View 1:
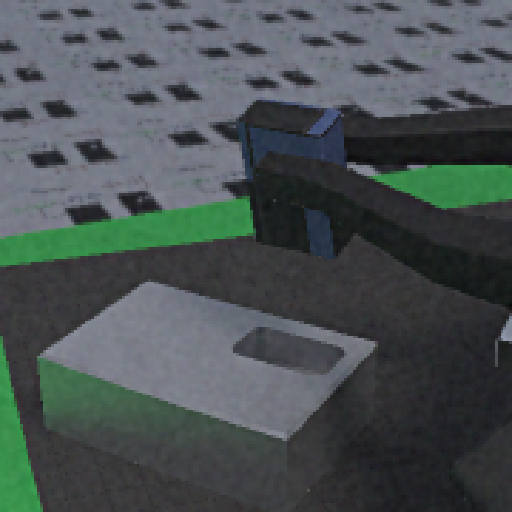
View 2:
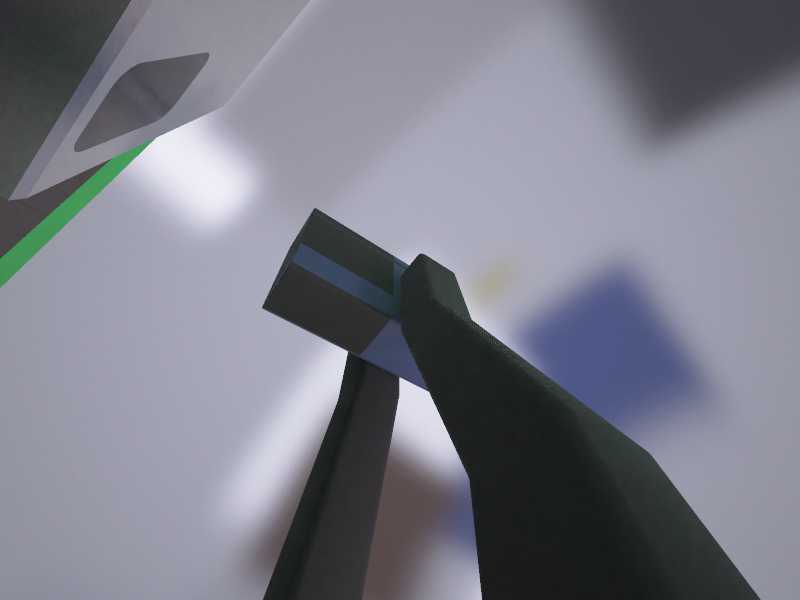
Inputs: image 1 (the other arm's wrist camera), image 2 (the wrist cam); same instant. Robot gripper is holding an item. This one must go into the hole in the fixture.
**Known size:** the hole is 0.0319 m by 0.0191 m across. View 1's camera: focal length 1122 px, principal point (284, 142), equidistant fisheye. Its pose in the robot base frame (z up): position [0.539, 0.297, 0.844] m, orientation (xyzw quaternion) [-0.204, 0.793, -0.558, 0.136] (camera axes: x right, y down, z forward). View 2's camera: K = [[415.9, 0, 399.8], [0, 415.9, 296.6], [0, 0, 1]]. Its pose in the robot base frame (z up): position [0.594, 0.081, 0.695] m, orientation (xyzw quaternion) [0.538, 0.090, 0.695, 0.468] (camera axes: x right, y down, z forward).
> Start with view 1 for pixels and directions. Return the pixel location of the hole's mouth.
(288, 350)
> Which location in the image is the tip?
(304, 238)
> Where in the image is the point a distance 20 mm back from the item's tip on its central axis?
(296, 180)
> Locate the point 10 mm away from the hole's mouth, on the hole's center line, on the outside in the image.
(289, 321)
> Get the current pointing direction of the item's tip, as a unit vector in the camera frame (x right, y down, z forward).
[0.12, 0.85, 0.51]
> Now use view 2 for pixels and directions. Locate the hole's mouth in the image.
(149, 97)
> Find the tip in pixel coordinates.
(290, 253)
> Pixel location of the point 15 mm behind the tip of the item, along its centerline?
(350, 287)
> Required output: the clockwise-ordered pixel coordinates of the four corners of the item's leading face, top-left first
(315, 205), (291, 261), (259, 311), (289, 247)
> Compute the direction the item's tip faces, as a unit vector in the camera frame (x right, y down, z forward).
[-0.82, -0.47, -0.33]
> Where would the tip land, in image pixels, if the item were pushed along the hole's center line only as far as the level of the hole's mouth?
(131, 115)
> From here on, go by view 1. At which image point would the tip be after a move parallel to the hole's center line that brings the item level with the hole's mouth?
(302, 347)
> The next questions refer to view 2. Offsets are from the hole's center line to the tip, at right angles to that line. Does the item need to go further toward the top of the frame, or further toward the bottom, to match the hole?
Further toward the top
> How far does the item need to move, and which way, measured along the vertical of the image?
4.6 mm toward the top
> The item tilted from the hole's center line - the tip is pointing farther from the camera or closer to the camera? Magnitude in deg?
5 deg farther
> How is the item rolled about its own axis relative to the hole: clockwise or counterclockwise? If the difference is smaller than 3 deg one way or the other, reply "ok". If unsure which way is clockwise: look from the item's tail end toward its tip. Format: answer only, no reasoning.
ok
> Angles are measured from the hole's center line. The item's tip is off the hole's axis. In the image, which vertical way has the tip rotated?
Down
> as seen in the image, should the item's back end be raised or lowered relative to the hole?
it should be lowered.
